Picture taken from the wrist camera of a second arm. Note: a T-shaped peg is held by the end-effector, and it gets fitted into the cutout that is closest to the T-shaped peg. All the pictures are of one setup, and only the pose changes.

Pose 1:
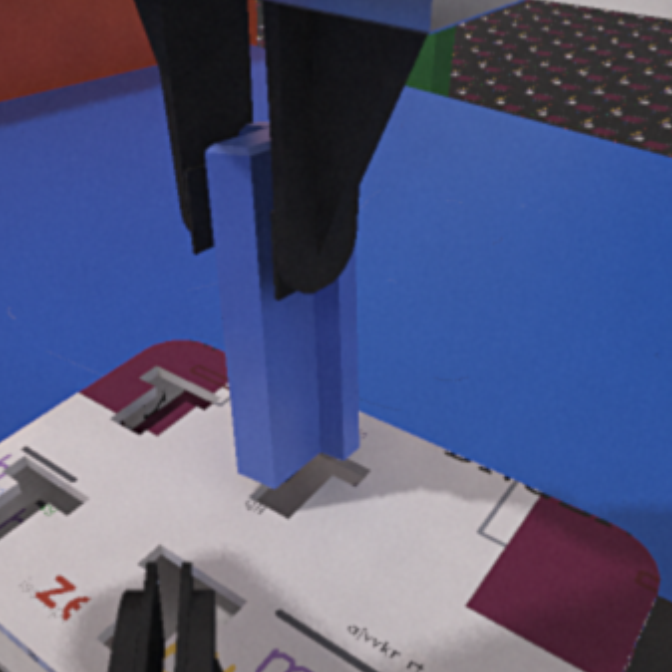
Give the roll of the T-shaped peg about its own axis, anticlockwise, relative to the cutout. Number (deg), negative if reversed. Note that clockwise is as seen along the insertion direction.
0

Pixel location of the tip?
(288, 460)

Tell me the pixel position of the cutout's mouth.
(299, 477)

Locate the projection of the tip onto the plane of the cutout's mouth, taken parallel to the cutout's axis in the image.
(288, 472)

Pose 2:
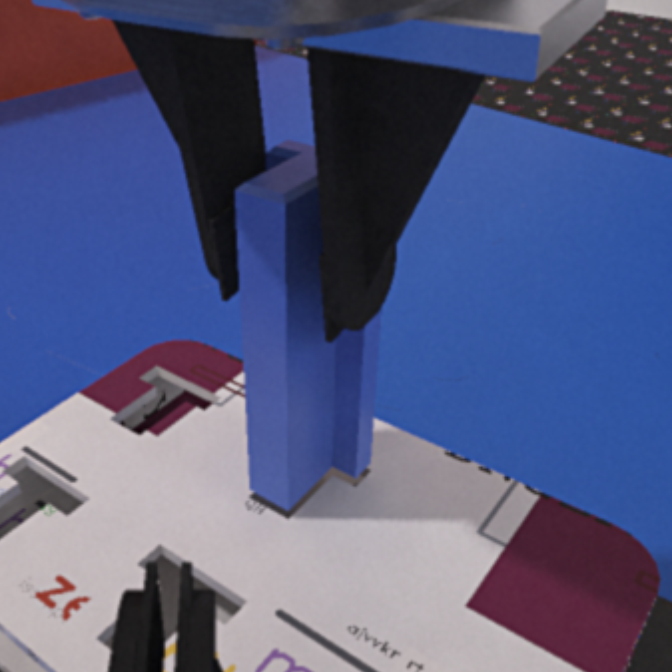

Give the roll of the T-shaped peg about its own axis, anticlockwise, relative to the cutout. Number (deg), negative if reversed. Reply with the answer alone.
0

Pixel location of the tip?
(299, 474)

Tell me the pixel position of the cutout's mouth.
(299, 477)

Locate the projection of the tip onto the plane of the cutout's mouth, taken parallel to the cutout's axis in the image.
(299, 477)

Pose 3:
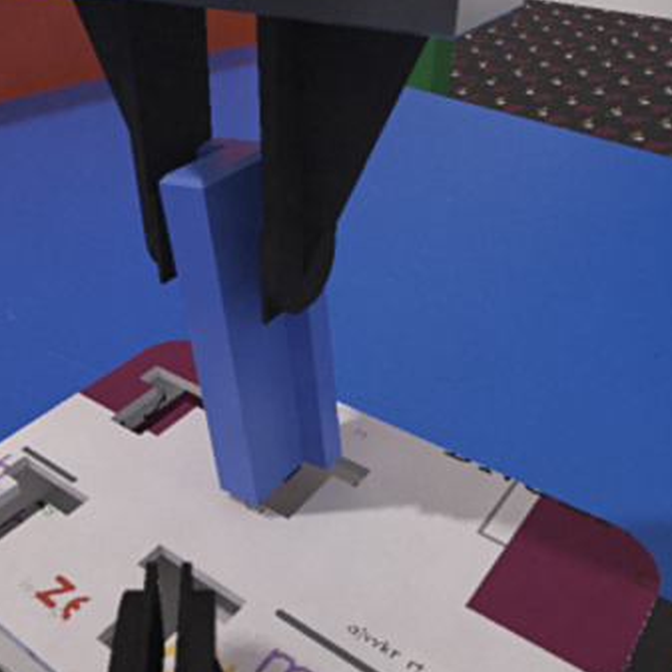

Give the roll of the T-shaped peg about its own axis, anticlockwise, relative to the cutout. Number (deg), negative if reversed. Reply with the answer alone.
0

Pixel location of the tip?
(271, 471)

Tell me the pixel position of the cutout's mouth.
(299, 477)

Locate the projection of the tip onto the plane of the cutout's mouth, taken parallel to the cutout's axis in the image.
(271, 477)

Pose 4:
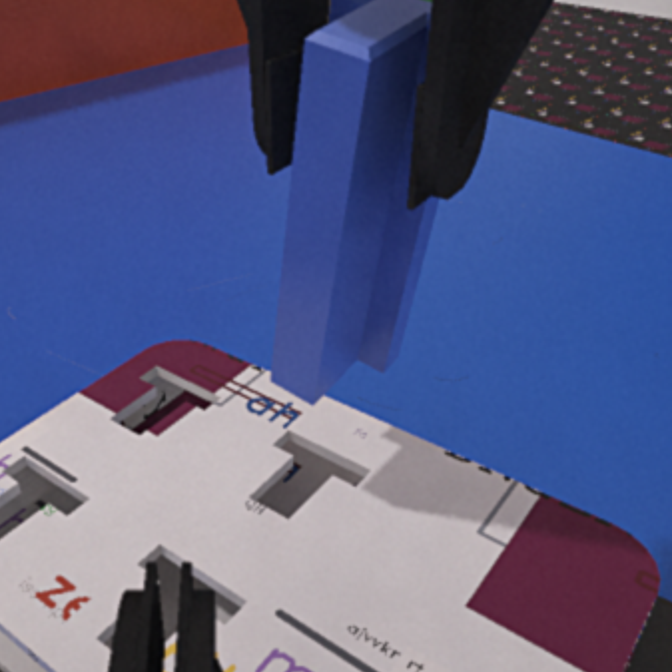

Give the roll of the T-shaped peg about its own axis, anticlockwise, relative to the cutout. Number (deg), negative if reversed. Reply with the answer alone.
2

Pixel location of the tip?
(322, 366)

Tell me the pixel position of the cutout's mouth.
(299, 477)

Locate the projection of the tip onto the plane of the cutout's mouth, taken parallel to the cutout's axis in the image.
(319, 467)

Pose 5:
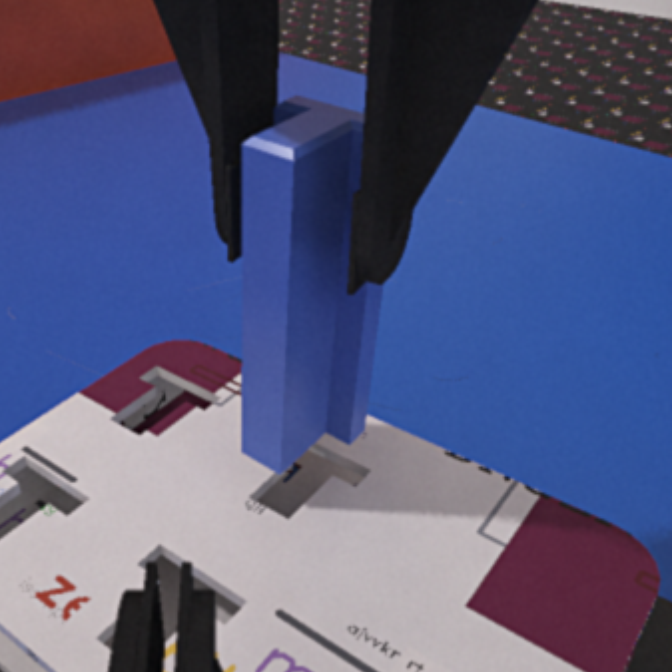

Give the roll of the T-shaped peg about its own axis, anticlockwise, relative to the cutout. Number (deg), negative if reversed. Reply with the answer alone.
0

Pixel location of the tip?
(292, 439)

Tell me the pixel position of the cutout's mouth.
(299, 477)

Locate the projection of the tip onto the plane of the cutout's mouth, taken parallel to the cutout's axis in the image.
(292, 468)
